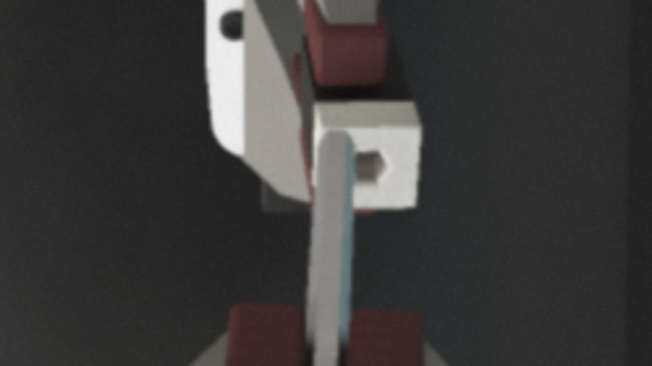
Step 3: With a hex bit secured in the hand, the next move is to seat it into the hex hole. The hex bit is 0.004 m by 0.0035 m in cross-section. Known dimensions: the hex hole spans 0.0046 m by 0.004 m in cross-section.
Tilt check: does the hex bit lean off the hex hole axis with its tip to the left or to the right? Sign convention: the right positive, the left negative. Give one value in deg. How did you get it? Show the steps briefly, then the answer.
Tip at (336, 141)
30 mm back along its center line: (327, 327)
If it were straight, that would be at (371, 300)
The difference has a component of 49.3 px to the left
At about 10.76 px/mm, that's 49.3 / 10.76 = 4.6 mm
Its tail end leans asin(4.6 / 30) = 9° that way, so its tip points to the right
Answer: 9
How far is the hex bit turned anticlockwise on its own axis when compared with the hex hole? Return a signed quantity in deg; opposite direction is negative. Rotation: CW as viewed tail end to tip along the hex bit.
0
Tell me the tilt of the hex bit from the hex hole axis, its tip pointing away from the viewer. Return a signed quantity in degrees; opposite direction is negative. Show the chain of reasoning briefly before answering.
Tip at (336, 141)
30 mm back along its center line: (327, 327)
If it were straight, that would be at (371, 300)
The difference has a component of 19.6 px away from the viewer
At about 8.71 px/mm, that's 19.6 / 8.71 = 2.3 mm
Its tail end leans asin(2.3 / 30) = 4° that way, so its tip points toward the viewer
Answer: -4
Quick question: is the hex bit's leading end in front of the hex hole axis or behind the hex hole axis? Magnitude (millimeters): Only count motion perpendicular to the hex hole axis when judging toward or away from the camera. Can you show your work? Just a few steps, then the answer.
Tip at (336, 141), hex hole at (368, 168)
Gap along the axis ≈ 3.8 mm
Pushed straight in, it lands at (333, 124)
Its miss has a component of 50.6 px toward the viewer
Scale that way ≈ 7.89 px/mm
Offset = 50.6 / 7.89 = 6.4 mm
Answer: 6.4 mm in front
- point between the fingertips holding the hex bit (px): (326, 337)
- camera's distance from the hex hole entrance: 18.3 cm
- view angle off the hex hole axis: 31°
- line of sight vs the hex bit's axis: 35°
